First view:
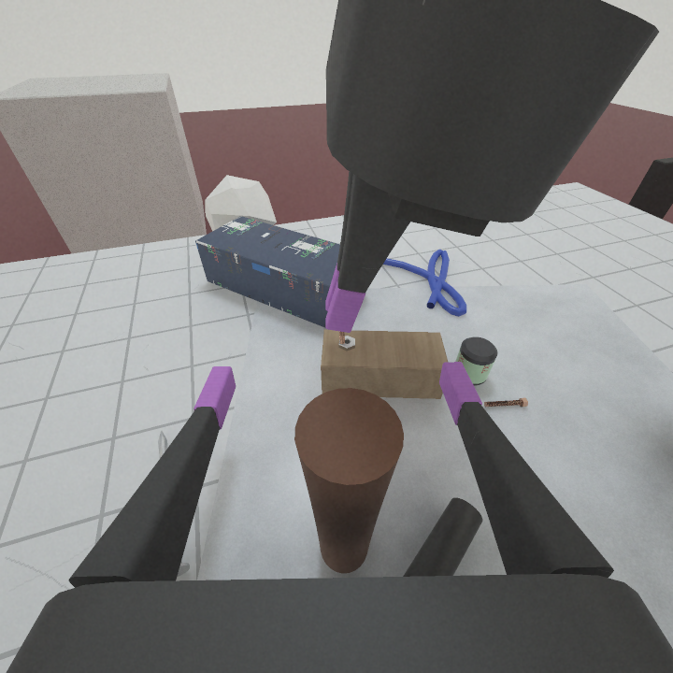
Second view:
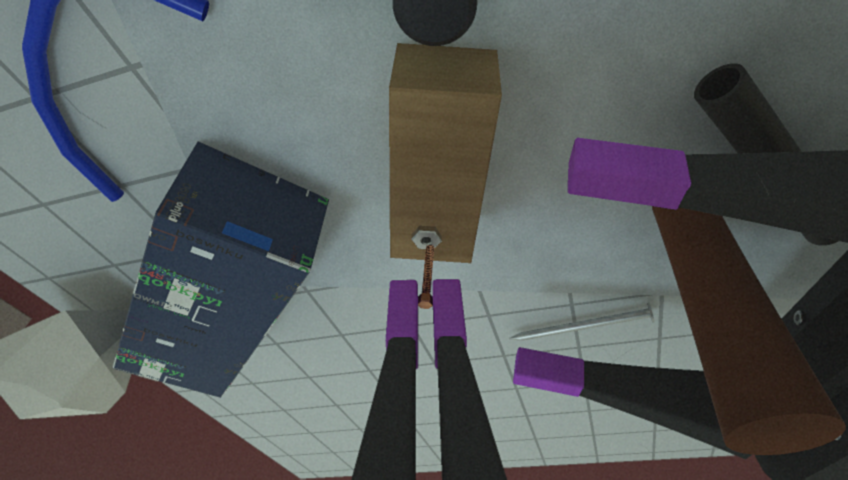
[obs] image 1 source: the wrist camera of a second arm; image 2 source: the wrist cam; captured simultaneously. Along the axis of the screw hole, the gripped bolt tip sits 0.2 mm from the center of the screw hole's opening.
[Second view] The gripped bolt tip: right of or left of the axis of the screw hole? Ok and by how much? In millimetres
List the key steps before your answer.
Tip at (430, 247), screw hole at (426, 241)
Gap along the axis ≈ 0.2 mm
Pushed straight in, it lands at (430, 246)
Its miss has a component of 4.1 px right
Scale that way ≈ 2.94 px/mm
Offset = 4.1 / 2.94 = 1.4 mm
So: 1.4 mm right
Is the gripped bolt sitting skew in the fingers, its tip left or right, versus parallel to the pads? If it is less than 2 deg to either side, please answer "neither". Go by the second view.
Right
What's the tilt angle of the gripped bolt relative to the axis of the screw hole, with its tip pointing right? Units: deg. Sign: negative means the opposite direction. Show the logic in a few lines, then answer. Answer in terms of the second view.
Tip at (430, 247)
20 mm back along its center line: (425, 295)
If it were straight, that would be at (427, 294)
The difference has a component of 1.7 px left
At about 3.17 px/mm, that's 1.7 / 3.17 = 0.5 mm
Its back end leans asin(0.5 / 20) = 1° that way, so its tip points right
So: 1
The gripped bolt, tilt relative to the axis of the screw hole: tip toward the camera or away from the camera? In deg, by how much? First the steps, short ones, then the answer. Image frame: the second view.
Tip at (430, 247)
20 mm back along its center line: (425, 295)
If it were straight, that would be at (427, 294)
The difference has a component of 1.7 px away from the camera
At about 1.89 px/mm, that's 1.7 / 1.89 = 0.9 mm
Its back end leans asin(0.9 / 20) = 3° that way, so its tip points toward the camera
So: 3 deg toward
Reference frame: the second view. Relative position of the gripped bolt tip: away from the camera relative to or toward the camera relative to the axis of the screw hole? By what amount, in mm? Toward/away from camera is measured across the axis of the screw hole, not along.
2.7 mm away
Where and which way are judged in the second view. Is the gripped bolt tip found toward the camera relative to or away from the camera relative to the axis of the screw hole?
Away
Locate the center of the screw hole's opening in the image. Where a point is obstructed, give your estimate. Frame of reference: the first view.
(347, 341)
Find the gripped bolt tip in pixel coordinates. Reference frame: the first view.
(342, 342)
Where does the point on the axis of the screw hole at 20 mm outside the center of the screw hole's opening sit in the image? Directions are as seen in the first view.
(347, 313)
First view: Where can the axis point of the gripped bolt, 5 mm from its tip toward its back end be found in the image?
(341, 335)
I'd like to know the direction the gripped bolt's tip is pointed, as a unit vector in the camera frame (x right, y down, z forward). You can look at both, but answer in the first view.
[0.05, 0.75, 0.66]
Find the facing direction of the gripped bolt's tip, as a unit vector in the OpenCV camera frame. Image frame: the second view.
[0.08, -0.76, 0.64]
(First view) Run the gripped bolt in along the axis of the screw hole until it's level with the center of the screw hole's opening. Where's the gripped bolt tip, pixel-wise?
(342, 342)
